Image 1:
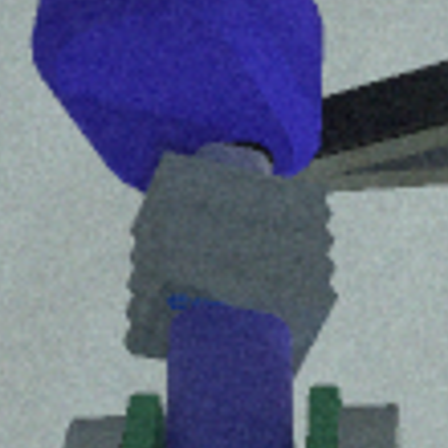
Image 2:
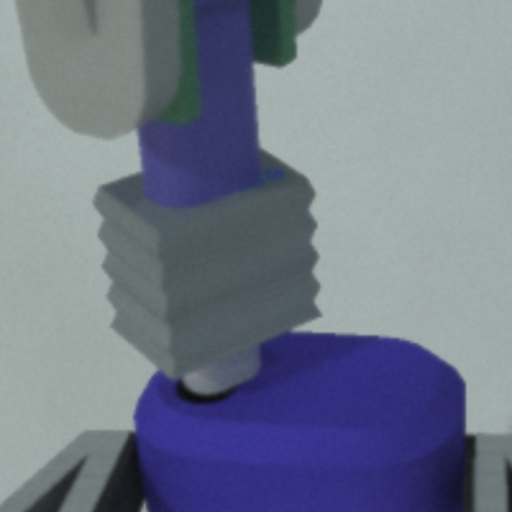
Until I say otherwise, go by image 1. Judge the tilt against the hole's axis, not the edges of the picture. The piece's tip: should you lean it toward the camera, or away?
toward
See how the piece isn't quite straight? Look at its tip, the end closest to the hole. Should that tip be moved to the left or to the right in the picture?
Right
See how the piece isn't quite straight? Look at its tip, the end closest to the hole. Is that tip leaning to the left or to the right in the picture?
Left
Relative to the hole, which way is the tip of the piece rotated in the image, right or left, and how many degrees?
Left, 3 degrees
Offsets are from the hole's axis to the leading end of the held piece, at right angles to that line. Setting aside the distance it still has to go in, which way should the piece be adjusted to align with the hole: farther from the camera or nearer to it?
Farther
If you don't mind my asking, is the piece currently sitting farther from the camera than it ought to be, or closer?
closer
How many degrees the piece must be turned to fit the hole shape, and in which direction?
43° counterclockwise
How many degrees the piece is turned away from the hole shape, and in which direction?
43° clockwise
